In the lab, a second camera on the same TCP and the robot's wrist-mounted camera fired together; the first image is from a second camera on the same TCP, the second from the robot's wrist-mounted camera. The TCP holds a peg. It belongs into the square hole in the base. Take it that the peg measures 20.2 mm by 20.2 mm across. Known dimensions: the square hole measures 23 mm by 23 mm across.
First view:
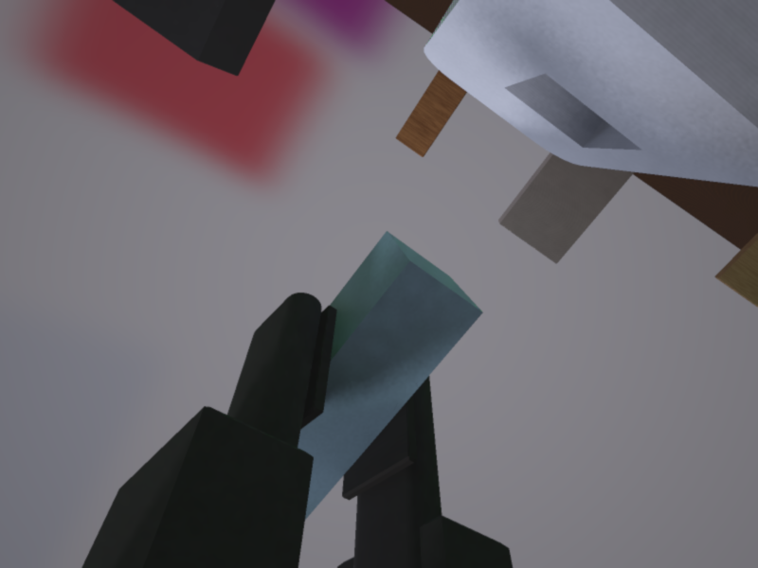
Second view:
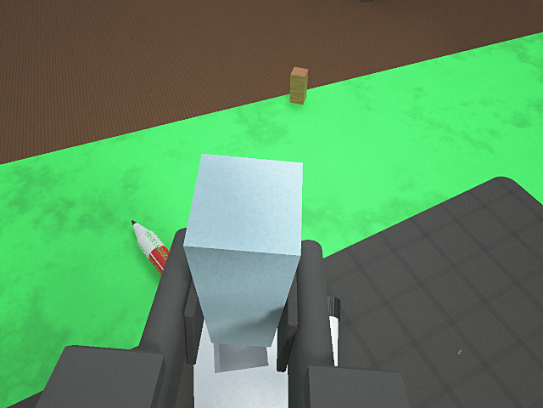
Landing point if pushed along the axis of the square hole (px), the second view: (250, 341)
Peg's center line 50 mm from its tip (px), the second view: (246, 257)
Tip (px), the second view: (244, 315)
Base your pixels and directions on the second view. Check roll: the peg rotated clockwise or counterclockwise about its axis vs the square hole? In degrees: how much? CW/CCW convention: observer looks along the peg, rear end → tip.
Clockwise, 10.5 degrees
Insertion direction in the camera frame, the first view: [0.55, -0.80, -0.23]
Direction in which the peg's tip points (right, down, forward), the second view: [-0.08, 0.53, 0.84]
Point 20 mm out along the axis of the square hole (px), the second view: (235, 329)
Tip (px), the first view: (432, 269)
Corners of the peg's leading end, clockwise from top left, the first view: (386, 230), (449, 276), (483, 312), (409, 260)
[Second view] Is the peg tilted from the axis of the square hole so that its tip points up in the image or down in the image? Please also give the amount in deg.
Up, 0.6 degrees
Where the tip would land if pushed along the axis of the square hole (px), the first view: (550, 102)
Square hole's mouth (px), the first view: (566, 115)
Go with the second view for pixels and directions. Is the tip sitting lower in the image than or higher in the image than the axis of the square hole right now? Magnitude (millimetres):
Lower, 0.2 mm
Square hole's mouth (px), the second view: (239, 341)
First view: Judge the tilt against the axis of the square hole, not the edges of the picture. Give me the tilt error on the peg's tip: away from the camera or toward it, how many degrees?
Away from the camera, 2.4°
